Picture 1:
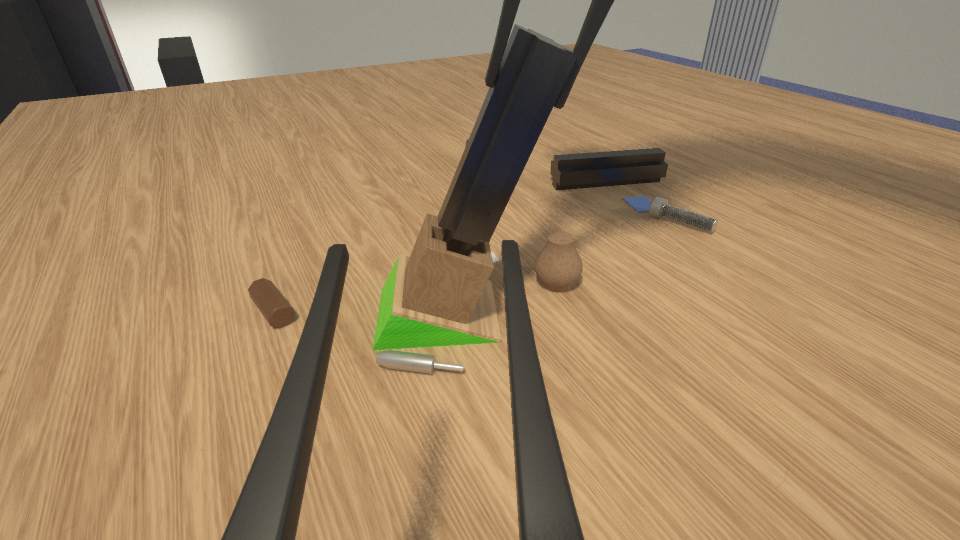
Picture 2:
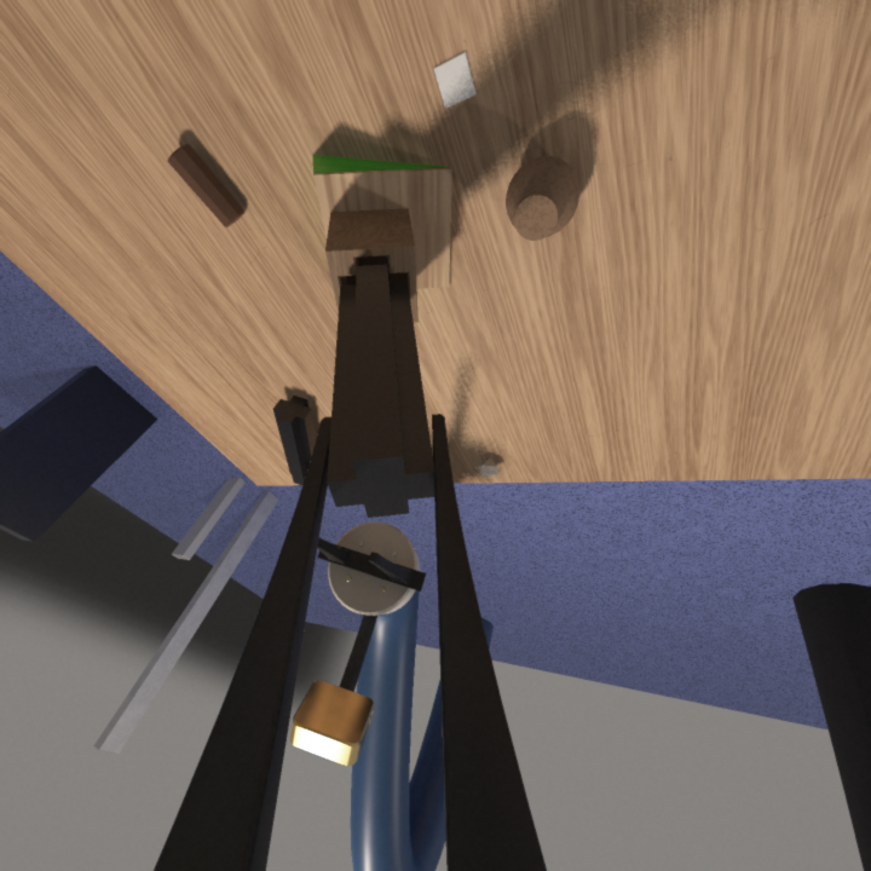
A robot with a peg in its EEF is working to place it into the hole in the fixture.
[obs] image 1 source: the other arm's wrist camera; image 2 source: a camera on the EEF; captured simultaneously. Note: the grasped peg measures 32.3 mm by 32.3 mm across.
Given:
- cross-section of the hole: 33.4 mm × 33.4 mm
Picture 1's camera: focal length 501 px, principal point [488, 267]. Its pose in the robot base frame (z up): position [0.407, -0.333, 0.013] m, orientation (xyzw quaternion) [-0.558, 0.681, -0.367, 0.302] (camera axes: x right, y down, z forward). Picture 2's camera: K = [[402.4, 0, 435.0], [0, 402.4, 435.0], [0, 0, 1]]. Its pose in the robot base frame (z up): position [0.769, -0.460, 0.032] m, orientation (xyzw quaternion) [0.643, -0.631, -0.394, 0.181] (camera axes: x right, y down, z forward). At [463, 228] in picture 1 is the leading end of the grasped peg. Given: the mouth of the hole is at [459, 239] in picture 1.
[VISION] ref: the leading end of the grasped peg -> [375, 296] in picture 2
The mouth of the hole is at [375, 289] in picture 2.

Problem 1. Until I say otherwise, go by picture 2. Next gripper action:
It's lined up and straight, so guide it straight in.
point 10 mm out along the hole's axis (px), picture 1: [464, 225]
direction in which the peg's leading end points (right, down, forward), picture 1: [-0.39, 0.79, 0.48]
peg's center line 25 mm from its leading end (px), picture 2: [377, 326]
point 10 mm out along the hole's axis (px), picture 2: [376, 300]
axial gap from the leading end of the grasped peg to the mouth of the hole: 7.4 mm
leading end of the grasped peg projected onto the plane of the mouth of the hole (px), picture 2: [375, 289]
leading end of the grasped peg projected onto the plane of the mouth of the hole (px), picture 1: [459, 238]
